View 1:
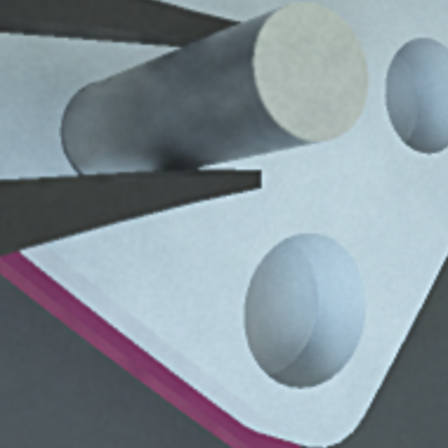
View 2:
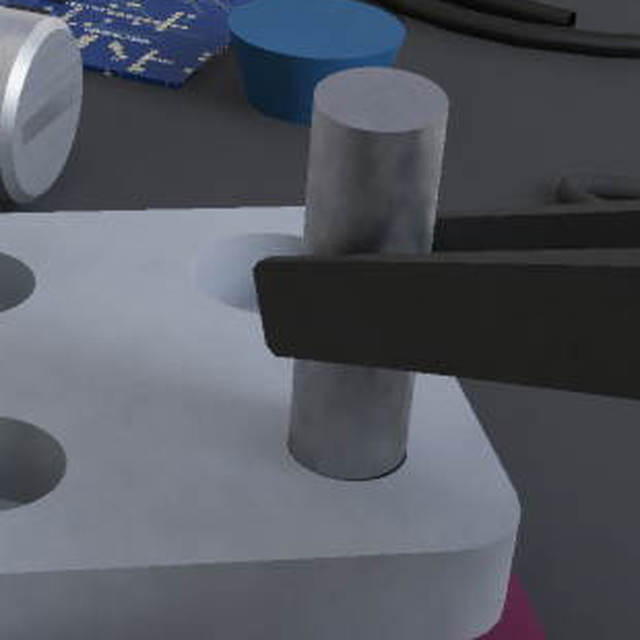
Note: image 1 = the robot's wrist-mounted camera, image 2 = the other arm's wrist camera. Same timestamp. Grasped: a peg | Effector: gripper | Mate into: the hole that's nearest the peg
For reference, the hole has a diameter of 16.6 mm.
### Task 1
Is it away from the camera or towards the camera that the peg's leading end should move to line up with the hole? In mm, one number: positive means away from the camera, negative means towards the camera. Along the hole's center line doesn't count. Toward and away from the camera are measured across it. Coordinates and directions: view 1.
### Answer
-0.1
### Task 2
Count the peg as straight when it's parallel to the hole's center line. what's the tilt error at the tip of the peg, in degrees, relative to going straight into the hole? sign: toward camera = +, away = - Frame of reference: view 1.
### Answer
-2°
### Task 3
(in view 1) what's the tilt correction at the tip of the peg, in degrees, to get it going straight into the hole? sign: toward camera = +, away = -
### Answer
+2°
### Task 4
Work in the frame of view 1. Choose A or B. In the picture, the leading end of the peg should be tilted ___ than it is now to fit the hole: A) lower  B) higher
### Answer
B
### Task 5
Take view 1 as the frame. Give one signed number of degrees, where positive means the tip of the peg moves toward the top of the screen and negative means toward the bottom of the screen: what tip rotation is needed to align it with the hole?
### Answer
5
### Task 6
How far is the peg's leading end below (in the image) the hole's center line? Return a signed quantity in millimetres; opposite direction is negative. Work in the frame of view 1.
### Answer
0.0
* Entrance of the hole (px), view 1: [107, 133]
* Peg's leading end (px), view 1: [110, 132]
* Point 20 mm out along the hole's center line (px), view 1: [174, 127]
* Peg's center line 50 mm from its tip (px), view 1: [295, 76]
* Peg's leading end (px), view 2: [347, 440]
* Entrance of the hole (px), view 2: [347, 446]
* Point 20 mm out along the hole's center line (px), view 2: [361, 322]
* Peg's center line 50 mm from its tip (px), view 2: [378, 124]
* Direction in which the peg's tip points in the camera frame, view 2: [-0.01, 0.81, 0.58]
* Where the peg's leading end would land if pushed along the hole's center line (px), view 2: [346, 446]
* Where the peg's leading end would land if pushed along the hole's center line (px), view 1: [108, 133]
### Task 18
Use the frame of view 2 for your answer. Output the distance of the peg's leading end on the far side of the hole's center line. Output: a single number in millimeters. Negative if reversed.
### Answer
0.0
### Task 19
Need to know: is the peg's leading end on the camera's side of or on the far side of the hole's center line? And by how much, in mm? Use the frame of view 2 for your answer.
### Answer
0.0 mm
